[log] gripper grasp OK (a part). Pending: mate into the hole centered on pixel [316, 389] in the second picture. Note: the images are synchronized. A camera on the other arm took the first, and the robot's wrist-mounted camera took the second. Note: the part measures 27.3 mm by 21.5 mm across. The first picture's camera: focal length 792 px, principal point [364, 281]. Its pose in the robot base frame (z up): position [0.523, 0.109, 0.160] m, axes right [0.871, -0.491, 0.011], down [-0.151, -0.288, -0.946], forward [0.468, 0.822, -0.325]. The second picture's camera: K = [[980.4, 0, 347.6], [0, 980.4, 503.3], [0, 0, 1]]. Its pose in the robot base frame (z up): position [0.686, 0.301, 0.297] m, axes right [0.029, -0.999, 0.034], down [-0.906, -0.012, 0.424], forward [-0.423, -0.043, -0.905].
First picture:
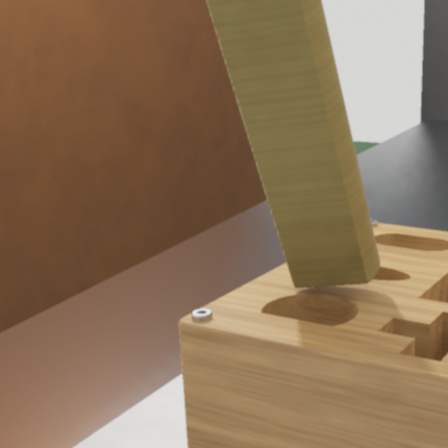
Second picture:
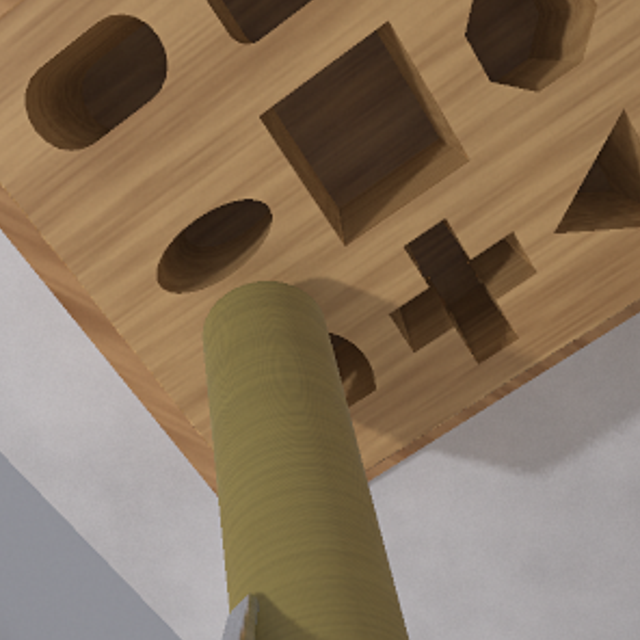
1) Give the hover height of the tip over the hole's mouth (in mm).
6.0 mm

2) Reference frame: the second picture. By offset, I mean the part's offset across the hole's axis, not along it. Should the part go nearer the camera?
No

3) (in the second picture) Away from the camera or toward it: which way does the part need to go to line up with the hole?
away

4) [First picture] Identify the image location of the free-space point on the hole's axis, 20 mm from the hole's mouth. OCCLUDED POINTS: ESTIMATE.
[309, 242]

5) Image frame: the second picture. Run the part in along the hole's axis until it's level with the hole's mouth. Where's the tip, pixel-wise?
[265, 327]

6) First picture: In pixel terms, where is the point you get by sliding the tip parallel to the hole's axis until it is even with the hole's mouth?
[336, 290]

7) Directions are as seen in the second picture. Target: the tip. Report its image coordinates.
[264, 334]

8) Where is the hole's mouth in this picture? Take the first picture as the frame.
[310, 310]

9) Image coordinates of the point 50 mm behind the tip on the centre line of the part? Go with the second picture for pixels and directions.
[292, 486]

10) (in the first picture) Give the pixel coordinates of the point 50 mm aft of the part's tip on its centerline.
[296, 120]

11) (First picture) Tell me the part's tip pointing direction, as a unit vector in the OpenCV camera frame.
[0.19, 0.80, 0.57]

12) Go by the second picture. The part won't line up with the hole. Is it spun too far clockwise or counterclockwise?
It's spun 14° too far counterclockwise.

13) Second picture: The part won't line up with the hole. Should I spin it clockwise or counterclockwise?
Spin it 14° clockwise.

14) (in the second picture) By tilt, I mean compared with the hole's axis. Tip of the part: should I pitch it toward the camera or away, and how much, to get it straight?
Away, 18°

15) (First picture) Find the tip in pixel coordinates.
[336, 271]

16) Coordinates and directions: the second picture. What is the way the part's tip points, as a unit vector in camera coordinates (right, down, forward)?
[-0.16, -0.68, 0.71]

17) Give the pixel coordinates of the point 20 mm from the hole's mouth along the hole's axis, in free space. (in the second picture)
[316, 419]

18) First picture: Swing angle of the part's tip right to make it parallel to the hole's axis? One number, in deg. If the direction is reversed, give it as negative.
-13

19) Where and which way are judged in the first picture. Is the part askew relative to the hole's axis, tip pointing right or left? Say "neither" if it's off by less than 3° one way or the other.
right

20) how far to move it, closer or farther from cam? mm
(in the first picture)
closer, 16.9 mm

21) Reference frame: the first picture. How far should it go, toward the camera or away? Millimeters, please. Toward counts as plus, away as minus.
+16.9 mm
